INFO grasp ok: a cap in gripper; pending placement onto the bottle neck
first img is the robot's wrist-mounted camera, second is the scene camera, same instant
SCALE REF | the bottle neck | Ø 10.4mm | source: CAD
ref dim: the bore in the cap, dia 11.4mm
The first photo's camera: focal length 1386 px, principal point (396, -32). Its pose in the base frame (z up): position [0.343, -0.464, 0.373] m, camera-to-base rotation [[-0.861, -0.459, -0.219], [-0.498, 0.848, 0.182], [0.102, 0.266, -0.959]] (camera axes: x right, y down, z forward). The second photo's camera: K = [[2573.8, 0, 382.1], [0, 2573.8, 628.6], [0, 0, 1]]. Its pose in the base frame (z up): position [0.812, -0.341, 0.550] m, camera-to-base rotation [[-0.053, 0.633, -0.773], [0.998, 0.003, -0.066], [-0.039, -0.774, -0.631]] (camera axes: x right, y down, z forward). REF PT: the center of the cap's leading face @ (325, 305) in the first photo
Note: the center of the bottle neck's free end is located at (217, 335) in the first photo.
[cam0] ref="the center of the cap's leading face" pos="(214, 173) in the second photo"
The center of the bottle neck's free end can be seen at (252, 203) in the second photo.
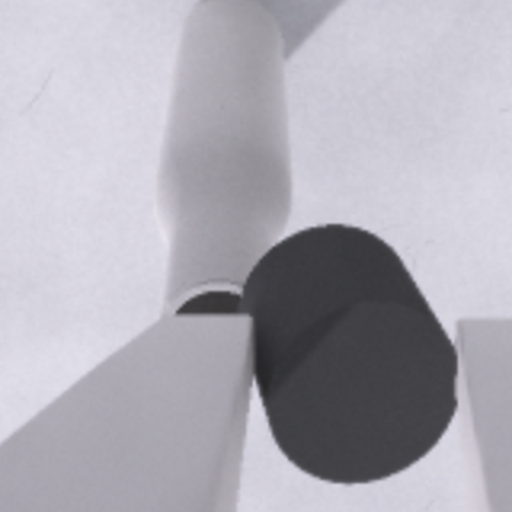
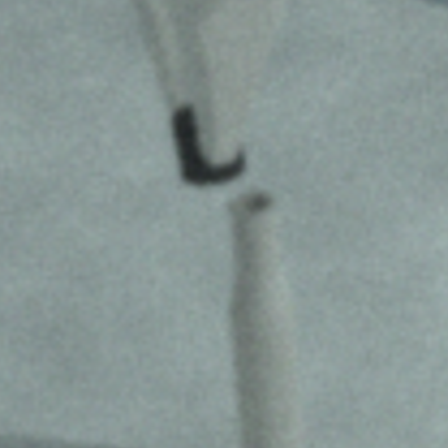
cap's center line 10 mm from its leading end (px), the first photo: (352, 364)
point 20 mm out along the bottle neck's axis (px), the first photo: (211, 478)
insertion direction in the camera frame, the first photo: [-0.10, -0.27, 0.96]
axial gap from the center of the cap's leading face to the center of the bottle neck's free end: 4.3 mm
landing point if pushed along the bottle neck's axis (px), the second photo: (215, 190)
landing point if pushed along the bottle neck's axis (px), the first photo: (322, 280)
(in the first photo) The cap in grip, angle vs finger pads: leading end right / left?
left
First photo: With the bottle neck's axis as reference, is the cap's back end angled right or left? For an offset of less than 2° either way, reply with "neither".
right
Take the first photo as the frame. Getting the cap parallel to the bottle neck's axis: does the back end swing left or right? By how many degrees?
9° left
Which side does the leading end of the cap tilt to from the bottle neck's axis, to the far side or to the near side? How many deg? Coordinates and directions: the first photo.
2° to the far side
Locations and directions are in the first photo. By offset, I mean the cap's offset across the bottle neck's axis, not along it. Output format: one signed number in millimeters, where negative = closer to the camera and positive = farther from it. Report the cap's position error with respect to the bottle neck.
-4.7
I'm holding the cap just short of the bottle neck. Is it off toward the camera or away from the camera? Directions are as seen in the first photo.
It's off toward the camera.
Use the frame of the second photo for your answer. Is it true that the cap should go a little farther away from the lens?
No
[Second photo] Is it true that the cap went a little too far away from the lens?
Yes
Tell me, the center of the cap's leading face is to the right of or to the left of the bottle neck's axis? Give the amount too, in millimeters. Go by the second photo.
7.8 mm left
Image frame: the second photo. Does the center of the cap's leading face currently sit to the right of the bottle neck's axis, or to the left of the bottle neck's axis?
left
